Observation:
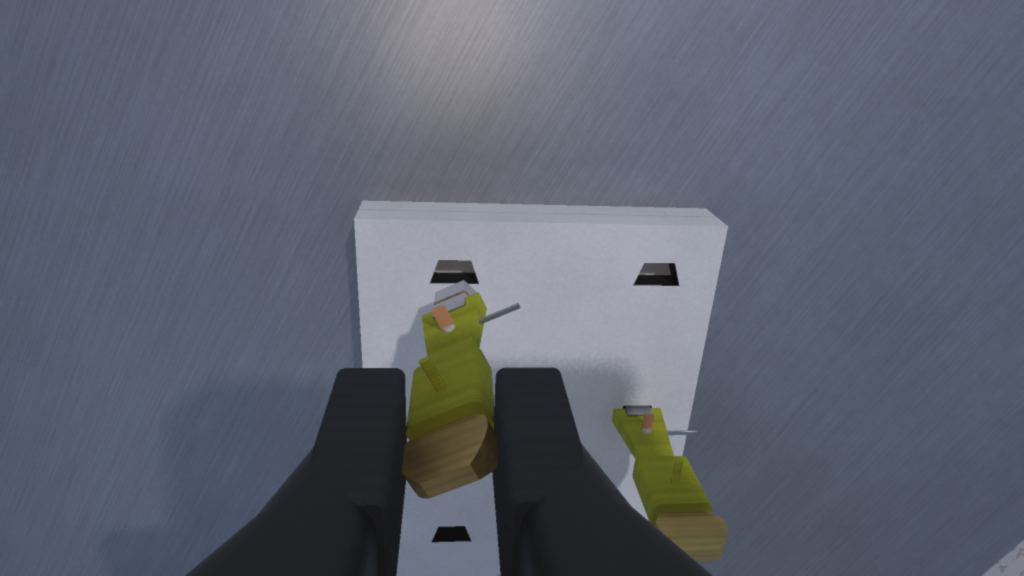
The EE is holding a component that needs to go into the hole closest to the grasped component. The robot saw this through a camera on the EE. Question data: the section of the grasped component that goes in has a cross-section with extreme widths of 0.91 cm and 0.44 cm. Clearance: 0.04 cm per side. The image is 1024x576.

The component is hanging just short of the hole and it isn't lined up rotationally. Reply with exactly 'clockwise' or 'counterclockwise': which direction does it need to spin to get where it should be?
clockwise
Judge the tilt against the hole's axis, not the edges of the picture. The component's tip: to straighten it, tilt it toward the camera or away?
Away, by 3°.
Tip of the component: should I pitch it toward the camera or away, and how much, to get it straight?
Away, 3°
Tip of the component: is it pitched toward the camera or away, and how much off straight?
Toward, 3°
